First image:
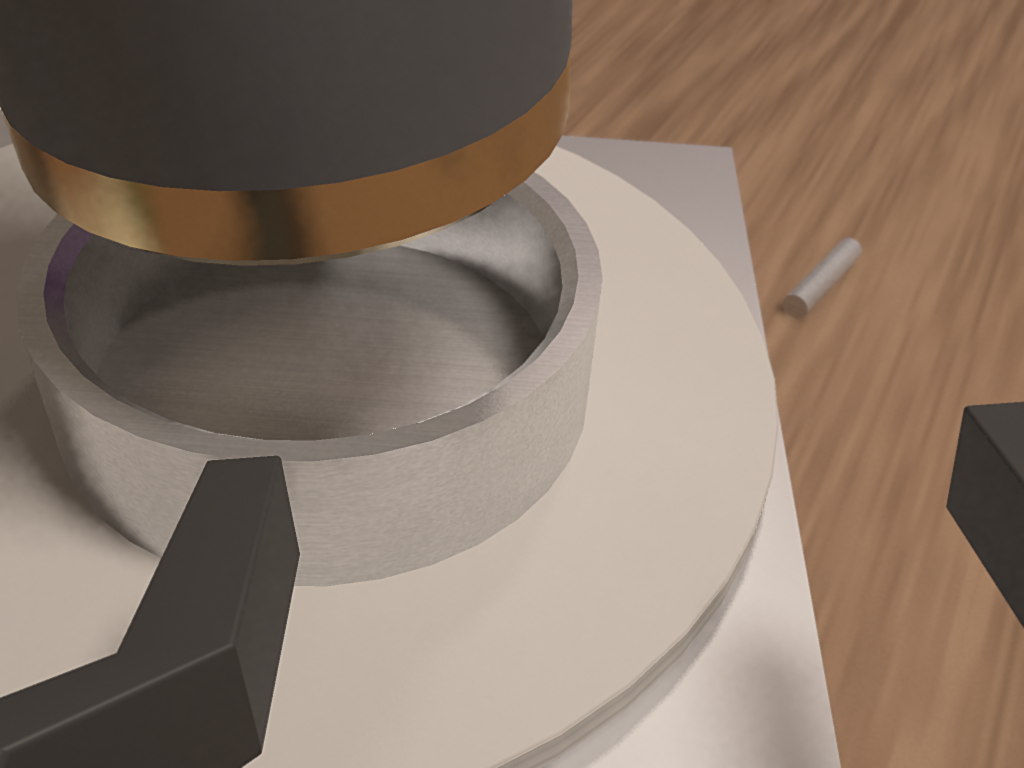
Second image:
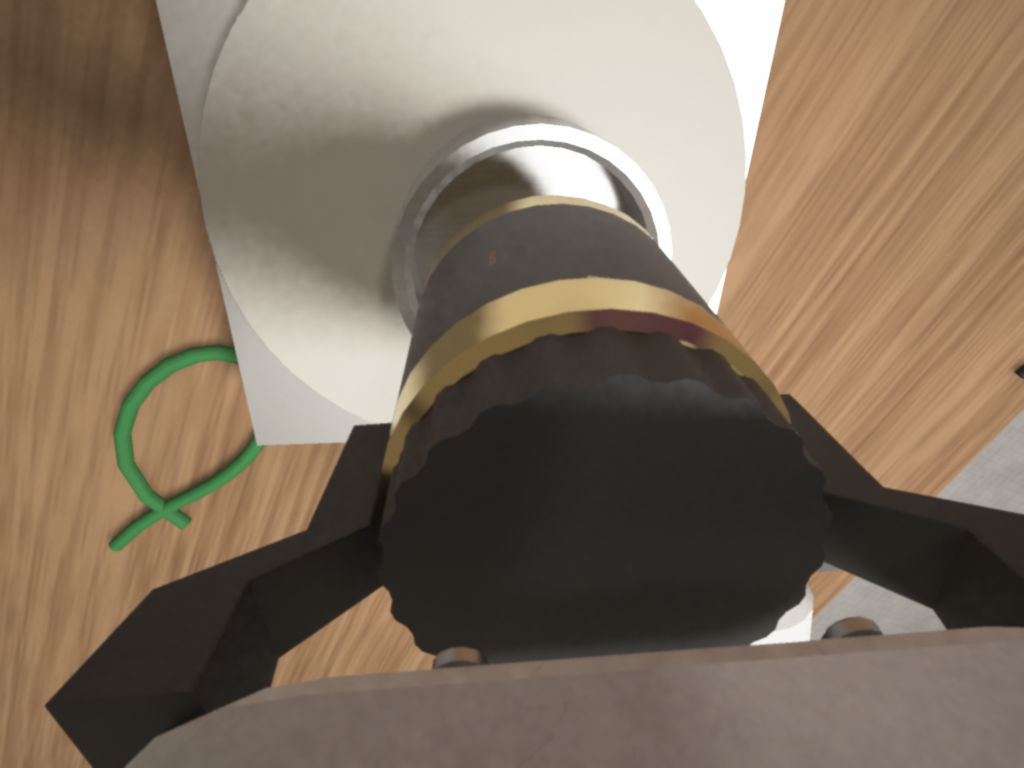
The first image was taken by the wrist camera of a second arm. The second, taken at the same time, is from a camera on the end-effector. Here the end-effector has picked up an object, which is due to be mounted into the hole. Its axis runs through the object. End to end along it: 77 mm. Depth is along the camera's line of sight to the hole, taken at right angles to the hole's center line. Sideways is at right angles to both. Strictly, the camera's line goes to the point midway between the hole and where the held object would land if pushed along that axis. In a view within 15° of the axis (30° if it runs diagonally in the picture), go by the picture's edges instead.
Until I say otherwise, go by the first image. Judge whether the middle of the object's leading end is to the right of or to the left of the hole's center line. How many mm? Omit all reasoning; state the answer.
0.4 mm left

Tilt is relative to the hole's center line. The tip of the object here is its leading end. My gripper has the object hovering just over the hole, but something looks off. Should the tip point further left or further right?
Further left.

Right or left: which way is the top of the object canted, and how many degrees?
Left, 3.3 degrees

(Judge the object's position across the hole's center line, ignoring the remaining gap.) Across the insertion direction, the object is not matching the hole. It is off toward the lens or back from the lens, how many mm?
Toward the lens, 4.0 mm.

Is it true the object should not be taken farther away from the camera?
No
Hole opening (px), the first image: [319, 257]
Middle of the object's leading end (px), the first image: [303, 119]
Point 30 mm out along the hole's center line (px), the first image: [300, 46]
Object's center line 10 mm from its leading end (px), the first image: [290, 39]
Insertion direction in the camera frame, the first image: [-0.05, 0.74, 0.67]
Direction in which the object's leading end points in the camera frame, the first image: [0.01, 0.74, 0.67]
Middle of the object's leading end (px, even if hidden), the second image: [548, 324]
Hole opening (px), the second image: [534, 276]
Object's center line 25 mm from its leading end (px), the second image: [559, 374]
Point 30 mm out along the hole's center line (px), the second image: [551, 321]
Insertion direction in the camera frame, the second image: [-0.10, -0.50, 0.86]
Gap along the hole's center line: 22.8 mm
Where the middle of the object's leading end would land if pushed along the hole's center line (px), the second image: [535, 290]
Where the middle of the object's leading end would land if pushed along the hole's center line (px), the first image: [317, 275]
